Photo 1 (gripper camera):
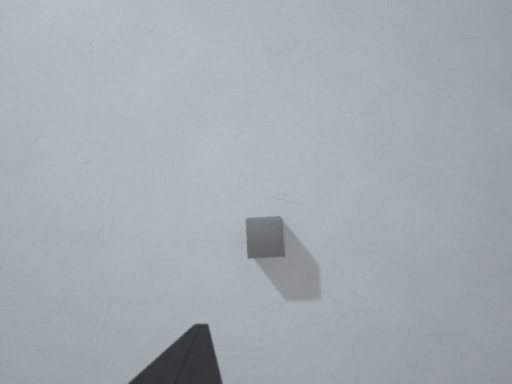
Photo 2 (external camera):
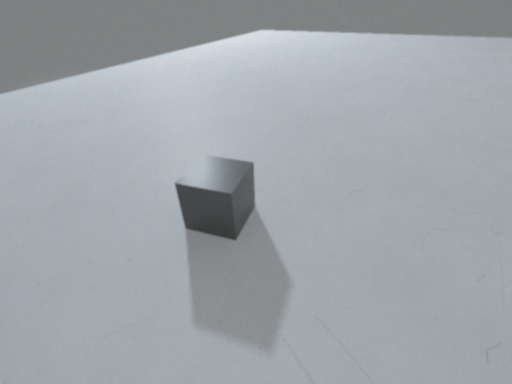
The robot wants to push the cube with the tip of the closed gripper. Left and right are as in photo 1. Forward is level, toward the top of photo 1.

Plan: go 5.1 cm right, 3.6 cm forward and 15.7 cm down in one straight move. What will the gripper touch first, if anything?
Nothing
